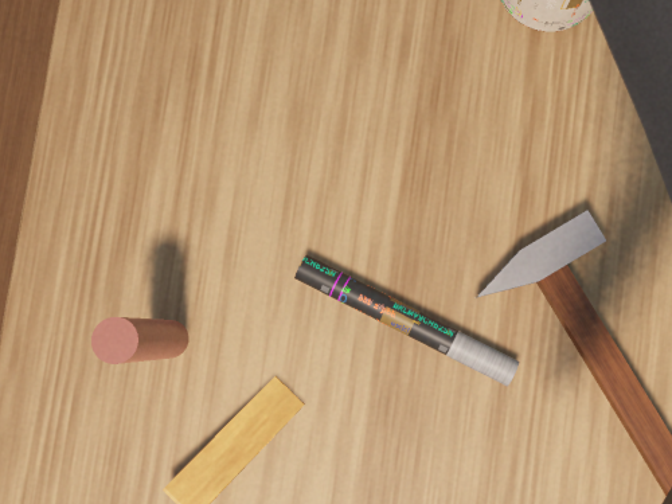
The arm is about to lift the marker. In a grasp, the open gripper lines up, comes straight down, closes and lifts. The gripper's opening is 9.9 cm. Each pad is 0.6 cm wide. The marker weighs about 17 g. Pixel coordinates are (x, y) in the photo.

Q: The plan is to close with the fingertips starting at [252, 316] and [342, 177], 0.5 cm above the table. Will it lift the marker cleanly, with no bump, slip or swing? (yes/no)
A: no
